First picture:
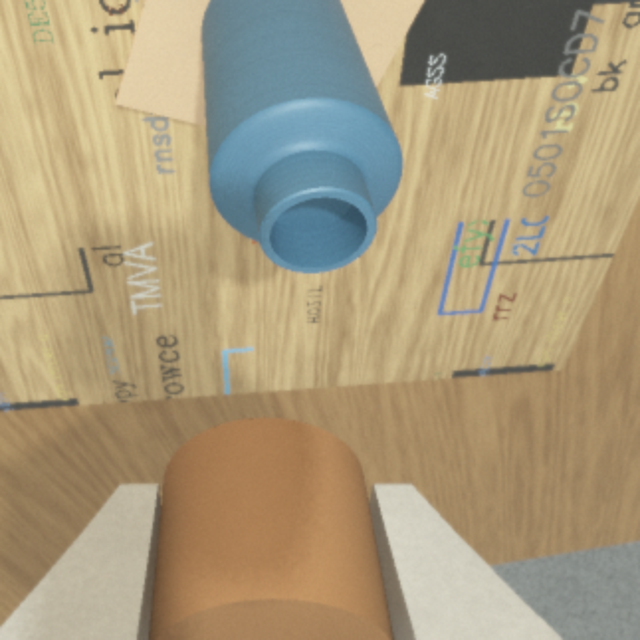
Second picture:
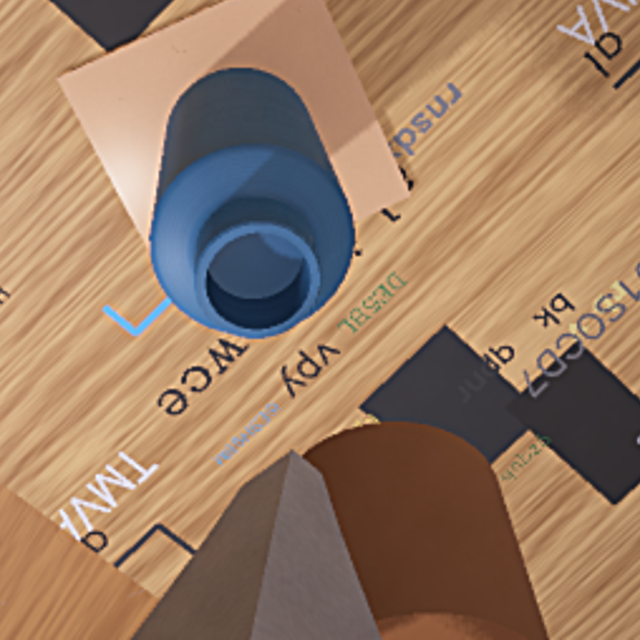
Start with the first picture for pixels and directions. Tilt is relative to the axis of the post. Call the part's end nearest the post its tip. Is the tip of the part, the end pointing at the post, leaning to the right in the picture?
Yes
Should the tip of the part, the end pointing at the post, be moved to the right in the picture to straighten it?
No
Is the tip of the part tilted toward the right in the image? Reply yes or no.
yes
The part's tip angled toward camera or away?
away
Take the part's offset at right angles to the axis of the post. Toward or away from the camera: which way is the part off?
Away from the camera
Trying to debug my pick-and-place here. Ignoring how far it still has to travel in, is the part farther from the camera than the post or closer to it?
Farther
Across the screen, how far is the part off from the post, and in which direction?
14.9 mm to the left
